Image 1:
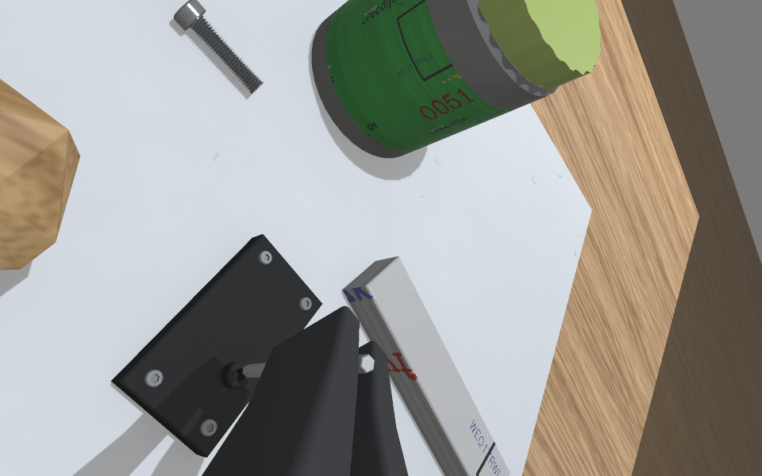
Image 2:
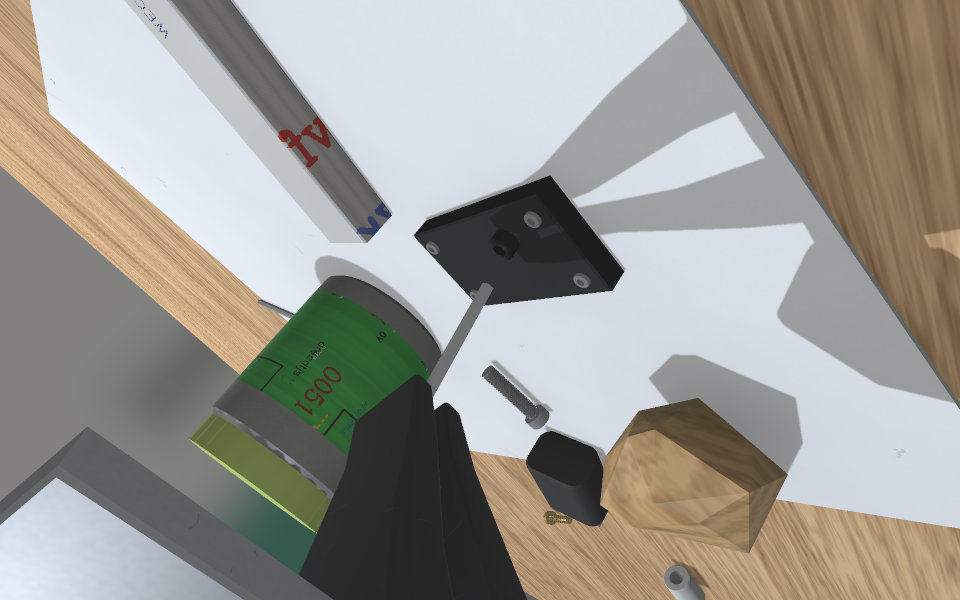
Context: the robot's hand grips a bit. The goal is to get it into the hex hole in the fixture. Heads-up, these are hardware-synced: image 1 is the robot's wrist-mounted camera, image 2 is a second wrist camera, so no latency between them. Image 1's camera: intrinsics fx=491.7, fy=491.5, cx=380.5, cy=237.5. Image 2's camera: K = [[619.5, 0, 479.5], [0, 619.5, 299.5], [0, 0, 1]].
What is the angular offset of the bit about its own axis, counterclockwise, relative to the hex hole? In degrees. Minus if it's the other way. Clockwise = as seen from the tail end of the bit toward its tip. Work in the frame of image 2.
-1
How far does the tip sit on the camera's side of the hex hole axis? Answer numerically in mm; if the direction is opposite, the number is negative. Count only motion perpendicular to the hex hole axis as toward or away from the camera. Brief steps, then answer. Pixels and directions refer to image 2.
Image 2: tip at [487, 286], hex hole at [499, 251]
Image 1: tip at [248, 370], hex hole at [239, 375]
Let g be the gap along the axis, d the offset away from image 2's camera, and s the offset to the right in image 2
s ≈ 3.0 mm
In image 2 it looks 8.6 mm out along the axis: 0.86 g + 0.51 d - 0.01 s = 8.6
In image 1 it looks -1.2 mm across the axis (down is positive): -0.97 d - 0.23 s = -1.2
Solving: g = 9.7 mm, d = 0.5 mm
=> -0.5
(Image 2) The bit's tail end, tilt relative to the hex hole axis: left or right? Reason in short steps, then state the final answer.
Tip at [487, 286]
20 mm back along its center line: [450, 353]
If it were straight, that would be at [442, 347]
The difference has a component of 9.5 px right
At about 4.29 px/mm, that's 9.5 / 4.29 = 2.2 mm
Its tail end leans asin(2.2 / 20) = 6° that way, so its tip points left
=> Right
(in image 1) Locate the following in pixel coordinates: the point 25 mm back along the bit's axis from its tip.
[293, 368]
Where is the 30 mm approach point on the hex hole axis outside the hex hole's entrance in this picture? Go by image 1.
[301, 377]
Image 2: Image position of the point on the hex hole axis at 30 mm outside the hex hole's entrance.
[431, 340]
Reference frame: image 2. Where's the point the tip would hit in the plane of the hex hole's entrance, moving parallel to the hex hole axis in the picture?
[507, 259]
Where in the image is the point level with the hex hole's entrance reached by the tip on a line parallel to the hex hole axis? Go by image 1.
[230, 370]
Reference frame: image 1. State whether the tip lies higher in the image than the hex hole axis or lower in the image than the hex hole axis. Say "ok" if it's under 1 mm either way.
Higher
